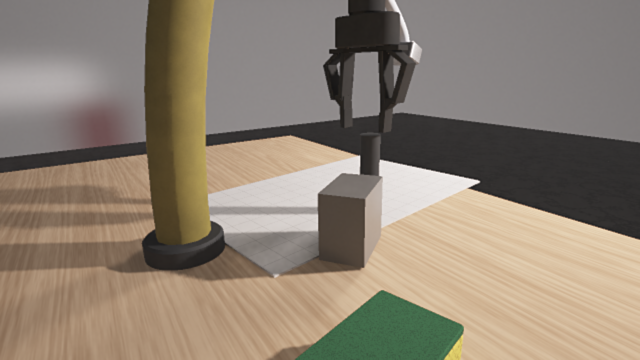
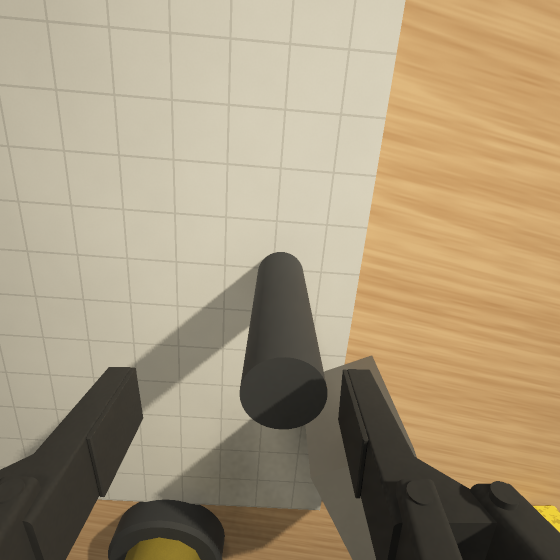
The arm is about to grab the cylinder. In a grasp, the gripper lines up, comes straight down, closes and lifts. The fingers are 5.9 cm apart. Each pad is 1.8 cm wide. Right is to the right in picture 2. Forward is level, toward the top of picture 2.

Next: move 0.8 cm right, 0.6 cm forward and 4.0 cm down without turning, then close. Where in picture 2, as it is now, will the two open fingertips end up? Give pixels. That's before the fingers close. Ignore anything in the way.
(194, 313) and (344, 314)

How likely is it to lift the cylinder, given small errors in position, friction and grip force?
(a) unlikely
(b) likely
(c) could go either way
c

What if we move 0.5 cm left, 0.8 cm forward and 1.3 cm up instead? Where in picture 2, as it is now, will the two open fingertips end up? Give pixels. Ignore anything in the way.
(96, 400) and (329, 402)

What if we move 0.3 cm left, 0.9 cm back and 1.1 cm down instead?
(147, 393) and (324, 395)

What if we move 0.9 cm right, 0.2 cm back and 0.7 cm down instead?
(177, 384) and (364, 385)

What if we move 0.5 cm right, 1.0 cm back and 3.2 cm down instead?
(185, 361) and (337, 362)

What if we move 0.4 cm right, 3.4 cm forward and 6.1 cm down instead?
(190, 233) and (330, 234)

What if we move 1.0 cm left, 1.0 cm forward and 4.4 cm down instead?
(152, 299) and (299, 301)

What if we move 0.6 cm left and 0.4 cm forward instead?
(116, 382) and (319, 384)

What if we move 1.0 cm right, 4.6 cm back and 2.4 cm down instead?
(201, 448) and (347, 449)
